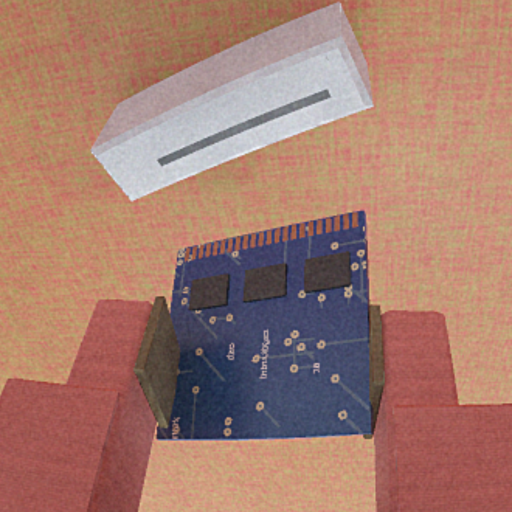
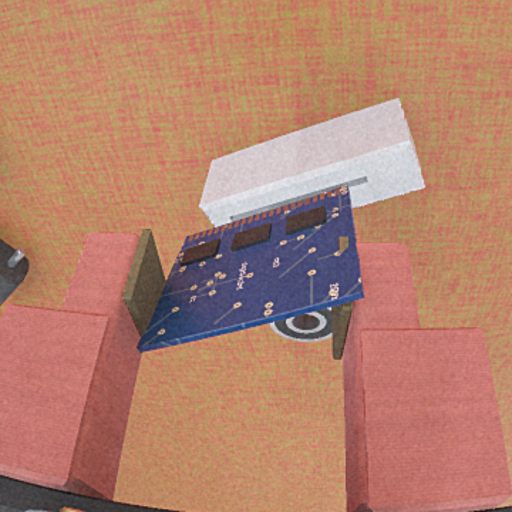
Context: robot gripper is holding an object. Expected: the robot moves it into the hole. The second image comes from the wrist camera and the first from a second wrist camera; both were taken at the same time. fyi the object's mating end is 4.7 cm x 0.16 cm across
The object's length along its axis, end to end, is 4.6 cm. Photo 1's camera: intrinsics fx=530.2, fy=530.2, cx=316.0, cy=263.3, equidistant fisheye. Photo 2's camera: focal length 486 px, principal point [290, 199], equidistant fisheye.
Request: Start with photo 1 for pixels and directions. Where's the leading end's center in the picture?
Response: [265, 231]
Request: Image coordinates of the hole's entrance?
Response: [238, 128]
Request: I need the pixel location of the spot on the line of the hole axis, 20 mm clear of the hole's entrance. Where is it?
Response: [226, 178]
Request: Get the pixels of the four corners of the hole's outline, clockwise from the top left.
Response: [156, 159], [327, 88], [331, 97], [161, 166]
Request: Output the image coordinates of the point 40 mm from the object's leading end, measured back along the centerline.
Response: [255, 407]
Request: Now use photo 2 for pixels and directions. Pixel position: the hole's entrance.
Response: [295, 200]
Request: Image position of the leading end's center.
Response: [264, 214]
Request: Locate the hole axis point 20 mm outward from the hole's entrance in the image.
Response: [293, 246]
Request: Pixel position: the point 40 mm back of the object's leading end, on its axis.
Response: [245, 306]
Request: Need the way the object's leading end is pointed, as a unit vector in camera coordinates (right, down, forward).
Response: [0.05, -0.43, 0.90]
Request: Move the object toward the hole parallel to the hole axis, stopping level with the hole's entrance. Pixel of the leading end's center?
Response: [271, 164]
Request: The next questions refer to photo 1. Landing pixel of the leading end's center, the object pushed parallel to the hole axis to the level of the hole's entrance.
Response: [272, 174]
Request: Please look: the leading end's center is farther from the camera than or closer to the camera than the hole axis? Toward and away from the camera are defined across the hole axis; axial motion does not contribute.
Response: farther
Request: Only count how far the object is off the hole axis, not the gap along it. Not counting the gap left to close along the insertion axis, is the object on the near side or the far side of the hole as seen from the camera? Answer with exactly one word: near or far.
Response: far
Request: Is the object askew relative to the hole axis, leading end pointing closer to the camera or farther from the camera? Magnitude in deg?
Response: closer, 16 degrees
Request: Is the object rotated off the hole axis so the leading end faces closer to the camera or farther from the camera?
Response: closer
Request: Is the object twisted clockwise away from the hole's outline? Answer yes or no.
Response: Yes
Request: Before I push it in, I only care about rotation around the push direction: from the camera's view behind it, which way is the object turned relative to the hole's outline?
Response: Clockwise
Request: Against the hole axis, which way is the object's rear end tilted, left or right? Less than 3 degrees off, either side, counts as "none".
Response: right
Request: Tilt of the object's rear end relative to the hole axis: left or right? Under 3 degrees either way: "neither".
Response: right
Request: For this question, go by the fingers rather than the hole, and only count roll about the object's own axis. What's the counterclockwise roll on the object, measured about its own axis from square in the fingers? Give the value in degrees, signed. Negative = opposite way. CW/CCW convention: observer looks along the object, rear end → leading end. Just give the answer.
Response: 22
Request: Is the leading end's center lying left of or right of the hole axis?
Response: right
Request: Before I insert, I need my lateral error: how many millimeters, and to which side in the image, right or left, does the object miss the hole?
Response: 10.5 mm, right
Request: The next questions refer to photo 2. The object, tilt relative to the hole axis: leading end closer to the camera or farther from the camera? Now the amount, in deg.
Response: farther, 16 degrees
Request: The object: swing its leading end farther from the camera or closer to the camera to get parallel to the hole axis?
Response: closer
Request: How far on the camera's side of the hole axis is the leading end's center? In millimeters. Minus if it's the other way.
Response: 13.3
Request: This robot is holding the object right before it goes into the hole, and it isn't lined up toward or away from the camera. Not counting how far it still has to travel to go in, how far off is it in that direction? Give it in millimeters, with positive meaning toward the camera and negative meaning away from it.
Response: +13.3 mm
